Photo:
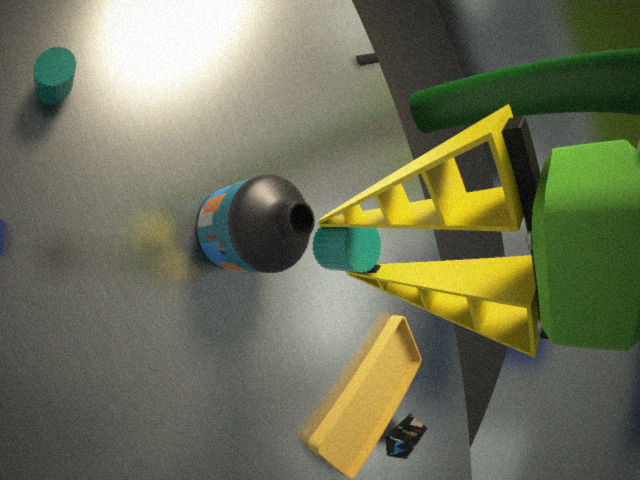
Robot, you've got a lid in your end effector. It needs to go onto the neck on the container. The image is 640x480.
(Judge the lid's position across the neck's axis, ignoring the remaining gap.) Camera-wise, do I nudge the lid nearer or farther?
nearer
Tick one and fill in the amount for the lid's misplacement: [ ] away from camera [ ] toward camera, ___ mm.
Away from camera, 12.1 mm
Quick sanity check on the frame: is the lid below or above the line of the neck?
Below
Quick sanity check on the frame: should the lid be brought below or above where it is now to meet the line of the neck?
Above
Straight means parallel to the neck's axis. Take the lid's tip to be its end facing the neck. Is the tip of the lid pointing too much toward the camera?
No
